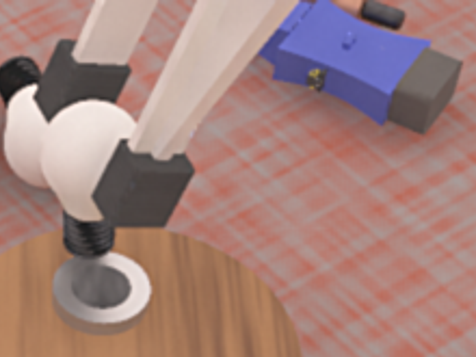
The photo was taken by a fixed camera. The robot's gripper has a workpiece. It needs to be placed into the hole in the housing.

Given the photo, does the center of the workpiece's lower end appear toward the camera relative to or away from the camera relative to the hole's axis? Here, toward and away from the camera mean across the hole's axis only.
away
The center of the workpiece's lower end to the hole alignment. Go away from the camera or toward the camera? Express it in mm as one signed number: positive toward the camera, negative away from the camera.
9.1
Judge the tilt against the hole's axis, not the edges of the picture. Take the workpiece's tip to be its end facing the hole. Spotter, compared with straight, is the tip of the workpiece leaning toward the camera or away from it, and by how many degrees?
Toward the camera, 2°
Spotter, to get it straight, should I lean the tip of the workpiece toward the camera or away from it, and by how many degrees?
Away from the camera, 2°
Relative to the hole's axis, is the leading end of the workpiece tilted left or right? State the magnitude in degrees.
3 degrees right
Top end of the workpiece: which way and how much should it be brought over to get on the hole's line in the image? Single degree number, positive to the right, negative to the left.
3°
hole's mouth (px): (101, 286)
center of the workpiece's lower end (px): (88, 242)
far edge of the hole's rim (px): (103, 265)
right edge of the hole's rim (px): (131, 289)
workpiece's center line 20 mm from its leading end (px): (91, 174)
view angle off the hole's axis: 43 degrees
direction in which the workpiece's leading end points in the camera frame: [0.03, 0.63, 0.77]
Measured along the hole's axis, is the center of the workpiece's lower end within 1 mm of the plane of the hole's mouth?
no
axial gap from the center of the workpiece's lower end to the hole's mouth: 4.0 mm
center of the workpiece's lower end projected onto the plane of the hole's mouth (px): (87, 255)
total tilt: 4 degrees
